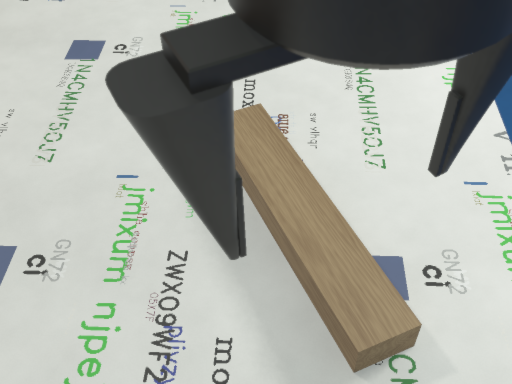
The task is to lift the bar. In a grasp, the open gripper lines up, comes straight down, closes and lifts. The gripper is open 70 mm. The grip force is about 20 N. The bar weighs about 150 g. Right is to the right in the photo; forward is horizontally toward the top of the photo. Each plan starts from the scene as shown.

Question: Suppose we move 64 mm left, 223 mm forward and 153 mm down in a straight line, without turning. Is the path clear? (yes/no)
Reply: yes

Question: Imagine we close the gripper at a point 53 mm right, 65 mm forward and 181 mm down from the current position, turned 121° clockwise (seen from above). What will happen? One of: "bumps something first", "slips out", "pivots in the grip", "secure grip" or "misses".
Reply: slips out

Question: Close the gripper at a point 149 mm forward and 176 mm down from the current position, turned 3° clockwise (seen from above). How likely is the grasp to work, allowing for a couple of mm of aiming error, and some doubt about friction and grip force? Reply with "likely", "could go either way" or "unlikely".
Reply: likely

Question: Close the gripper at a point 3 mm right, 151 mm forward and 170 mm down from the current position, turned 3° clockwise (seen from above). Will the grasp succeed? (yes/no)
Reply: yes

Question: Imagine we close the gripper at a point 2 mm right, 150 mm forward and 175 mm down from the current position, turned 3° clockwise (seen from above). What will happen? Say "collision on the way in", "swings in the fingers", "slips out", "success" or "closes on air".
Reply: success

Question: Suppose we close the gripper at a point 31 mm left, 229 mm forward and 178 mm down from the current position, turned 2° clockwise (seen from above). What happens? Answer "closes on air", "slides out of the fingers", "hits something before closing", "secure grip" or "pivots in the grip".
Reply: secure grip
